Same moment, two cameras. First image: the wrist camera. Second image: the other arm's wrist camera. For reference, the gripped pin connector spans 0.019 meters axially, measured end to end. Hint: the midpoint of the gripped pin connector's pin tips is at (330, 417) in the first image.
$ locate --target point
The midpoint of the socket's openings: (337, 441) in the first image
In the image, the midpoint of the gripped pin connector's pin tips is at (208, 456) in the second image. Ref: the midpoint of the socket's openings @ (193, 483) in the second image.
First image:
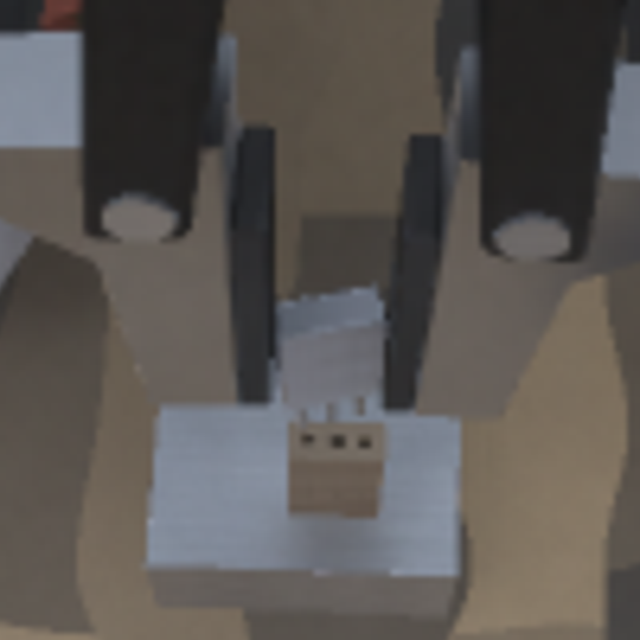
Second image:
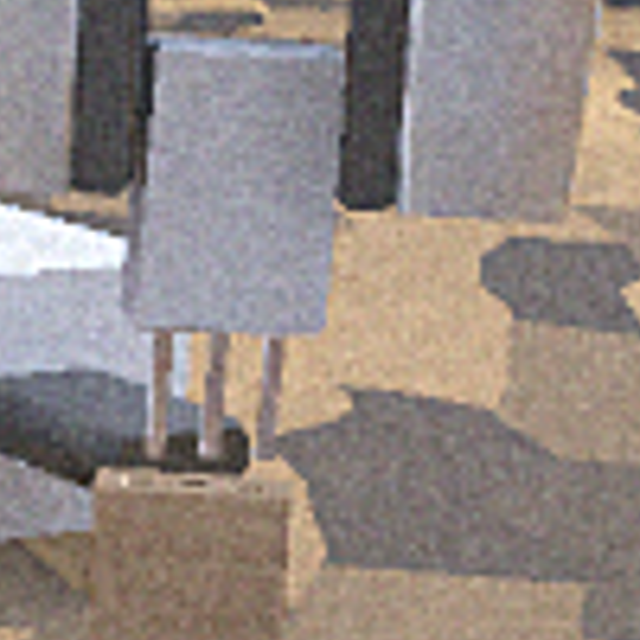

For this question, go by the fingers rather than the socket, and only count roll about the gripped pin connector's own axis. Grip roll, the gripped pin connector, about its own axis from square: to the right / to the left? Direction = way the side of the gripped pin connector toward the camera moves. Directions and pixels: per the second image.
Right
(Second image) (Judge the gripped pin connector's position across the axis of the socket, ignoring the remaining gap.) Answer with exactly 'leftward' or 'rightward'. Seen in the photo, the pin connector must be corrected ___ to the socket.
leftward
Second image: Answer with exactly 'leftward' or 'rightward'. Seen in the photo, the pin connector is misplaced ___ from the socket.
rightward
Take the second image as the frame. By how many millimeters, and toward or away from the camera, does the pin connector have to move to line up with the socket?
2 mm away from the camera.
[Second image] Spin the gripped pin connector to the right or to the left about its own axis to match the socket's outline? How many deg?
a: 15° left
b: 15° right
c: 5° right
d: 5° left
a
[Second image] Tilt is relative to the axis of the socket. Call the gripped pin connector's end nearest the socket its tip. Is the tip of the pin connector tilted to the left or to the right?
The tip is tilted to the left.
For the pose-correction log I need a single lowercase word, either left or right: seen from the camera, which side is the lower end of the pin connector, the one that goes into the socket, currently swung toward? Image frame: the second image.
left
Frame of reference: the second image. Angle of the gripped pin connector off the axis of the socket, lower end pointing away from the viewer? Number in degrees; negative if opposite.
+1
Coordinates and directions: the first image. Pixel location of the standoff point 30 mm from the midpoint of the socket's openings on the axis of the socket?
(346, 270)
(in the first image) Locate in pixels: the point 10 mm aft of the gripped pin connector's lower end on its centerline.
(330, 364)
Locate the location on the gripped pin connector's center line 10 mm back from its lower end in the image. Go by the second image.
(228, 238)
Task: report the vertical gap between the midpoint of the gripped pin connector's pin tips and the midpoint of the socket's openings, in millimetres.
2
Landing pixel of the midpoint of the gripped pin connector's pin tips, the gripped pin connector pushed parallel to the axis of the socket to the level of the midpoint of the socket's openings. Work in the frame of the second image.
(206, 492)
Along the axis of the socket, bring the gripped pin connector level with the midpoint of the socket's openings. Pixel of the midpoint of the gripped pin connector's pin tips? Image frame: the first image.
(330, 425)
